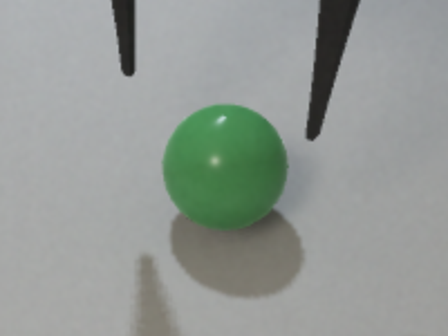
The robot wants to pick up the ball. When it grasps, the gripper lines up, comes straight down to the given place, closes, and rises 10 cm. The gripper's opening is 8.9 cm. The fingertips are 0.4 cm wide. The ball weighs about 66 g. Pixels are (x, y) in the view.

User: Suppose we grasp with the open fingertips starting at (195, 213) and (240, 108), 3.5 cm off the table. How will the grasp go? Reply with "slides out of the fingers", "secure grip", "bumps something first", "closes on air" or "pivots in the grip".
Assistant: secure grip
